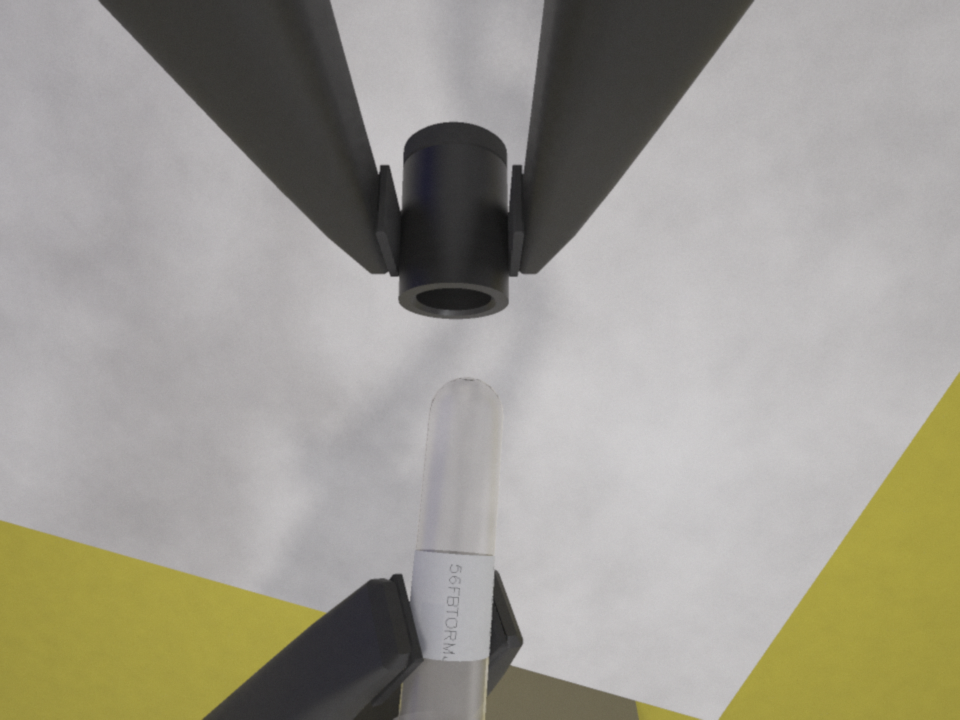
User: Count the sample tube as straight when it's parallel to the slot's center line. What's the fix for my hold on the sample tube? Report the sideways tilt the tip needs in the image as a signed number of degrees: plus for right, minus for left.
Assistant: -4°

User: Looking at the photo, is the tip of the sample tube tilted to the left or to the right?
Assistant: To the right.

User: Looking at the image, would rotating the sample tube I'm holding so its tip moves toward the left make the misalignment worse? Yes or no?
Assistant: No

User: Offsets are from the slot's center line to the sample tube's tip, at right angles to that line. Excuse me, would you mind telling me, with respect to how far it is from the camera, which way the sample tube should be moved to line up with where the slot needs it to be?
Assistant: Farther from the camera

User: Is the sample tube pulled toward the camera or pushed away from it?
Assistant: pulled

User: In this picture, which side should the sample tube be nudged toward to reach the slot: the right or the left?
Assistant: It should be nudged toward the left.

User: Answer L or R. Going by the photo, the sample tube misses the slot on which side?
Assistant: R

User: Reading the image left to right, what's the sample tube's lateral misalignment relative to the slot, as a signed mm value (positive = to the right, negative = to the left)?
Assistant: +4 mm

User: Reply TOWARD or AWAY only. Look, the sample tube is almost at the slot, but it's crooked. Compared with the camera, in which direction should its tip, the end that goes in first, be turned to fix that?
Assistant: TOWARD

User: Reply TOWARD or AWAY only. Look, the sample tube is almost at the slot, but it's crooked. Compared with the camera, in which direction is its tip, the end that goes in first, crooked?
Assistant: AWAY
